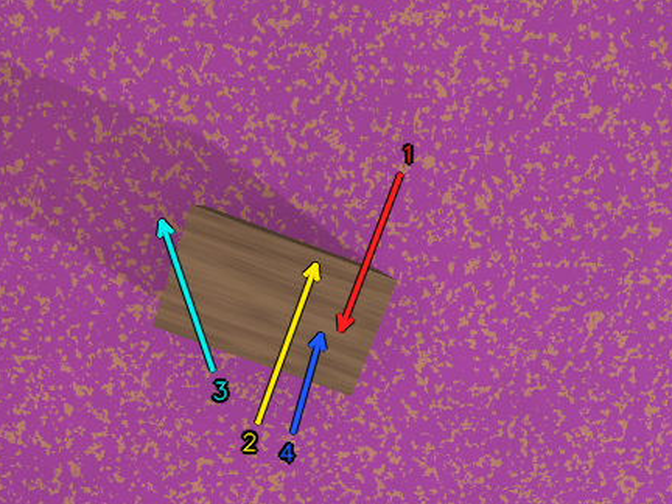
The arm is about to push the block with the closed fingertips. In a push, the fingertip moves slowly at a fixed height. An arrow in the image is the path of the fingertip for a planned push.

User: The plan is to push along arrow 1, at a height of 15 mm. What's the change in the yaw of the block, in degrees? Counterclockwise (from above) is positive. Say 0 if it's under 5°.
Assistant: -41
